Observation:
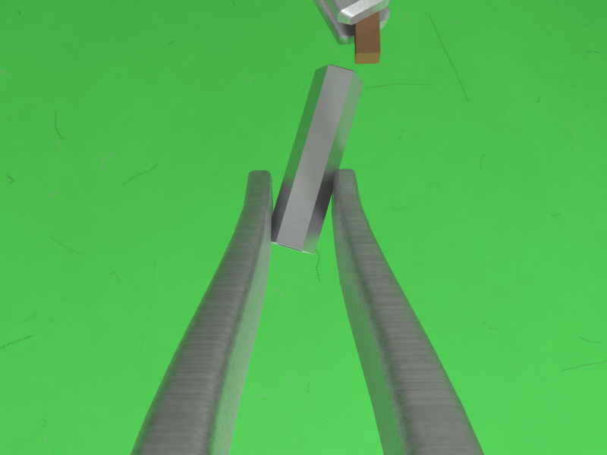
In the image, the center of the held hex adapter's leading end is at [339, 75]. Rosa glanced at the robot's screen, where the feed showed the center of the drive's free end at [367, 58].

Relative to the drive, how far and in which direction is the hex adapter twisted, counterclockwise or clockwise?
It's twisted 4° clockwise.
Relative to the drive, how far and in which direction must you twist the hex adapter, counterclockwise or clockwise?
Twist it 4° counterclockwise.
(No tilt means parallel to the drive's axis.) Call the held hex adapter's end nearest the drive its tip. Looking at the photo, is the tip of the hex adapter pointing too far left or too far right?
It's pointing too far right.
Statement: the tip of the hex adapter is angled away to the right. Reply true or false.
true
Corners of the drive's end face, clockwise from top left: [355, 53], [380, 52], [378, 63], [354, 64]
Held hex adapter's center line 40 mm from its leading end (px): [296, 222]
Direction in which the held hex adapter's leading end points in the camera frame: [0.28, -0.96, 0.10]
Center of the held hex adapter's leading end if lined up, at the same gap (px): [367, 75]
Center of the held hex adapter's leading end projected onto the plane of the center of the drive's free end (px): [339, 58]
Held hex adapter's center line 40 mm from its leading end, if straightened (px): [342, 228]
